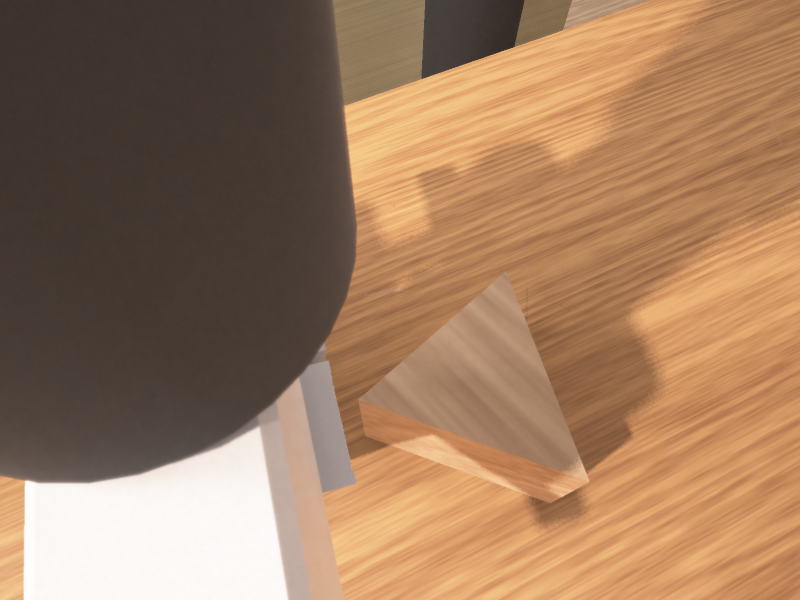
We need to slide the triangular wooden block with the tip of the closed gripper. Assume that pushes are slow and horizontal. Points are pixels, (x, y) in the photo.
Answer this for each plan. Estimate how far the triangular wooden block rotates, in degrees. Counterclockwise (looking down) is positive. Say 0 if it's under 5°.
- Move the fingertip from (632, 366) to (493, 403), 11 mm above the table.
0
